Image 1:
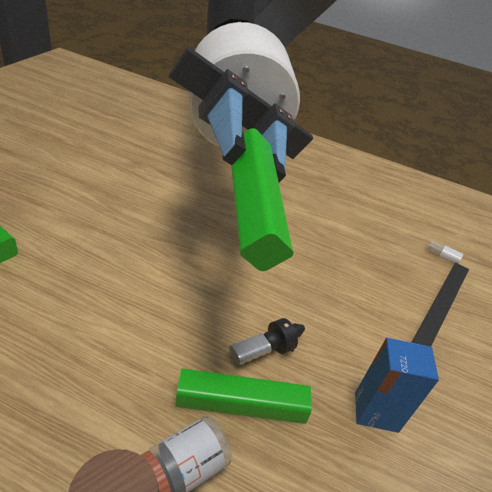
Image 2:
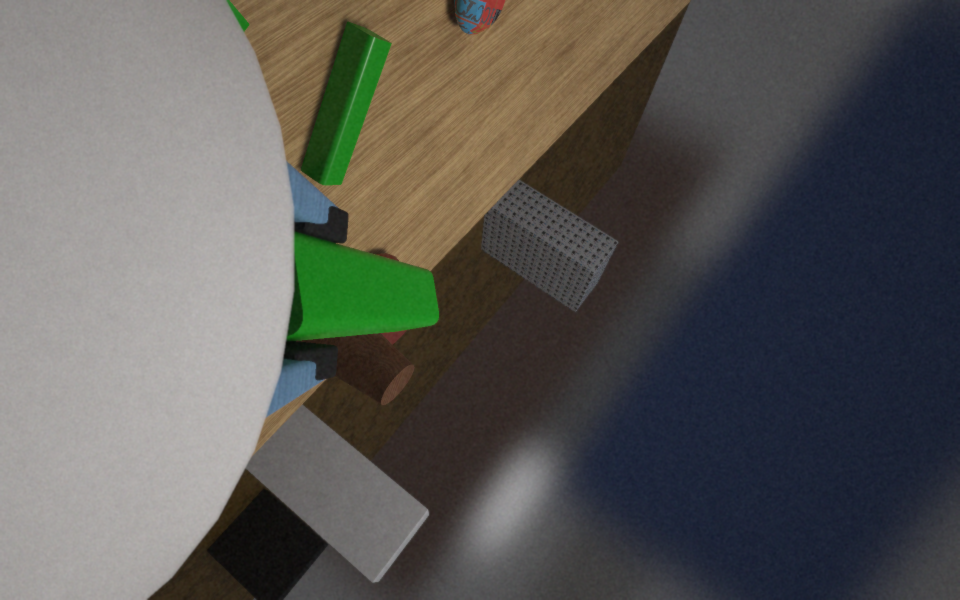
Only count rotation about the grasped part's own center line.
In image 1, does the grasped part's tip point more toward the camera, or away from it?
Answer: Toward

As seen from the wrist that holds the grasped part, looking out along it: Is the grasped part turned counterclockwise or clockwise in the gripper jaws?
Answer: Counterclockwise

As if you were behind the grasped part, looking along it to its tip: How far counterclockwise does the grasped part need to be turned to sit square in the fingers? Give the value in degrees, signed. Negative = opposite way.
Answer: -14

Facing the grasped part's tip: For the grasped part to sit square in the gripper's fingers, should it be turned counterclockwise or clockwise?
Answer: Counterclockwise

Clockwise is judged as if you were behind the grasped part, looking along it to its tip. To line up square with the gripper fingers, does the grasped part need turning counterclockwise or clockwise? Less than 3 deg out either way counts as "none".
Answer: Clockwise
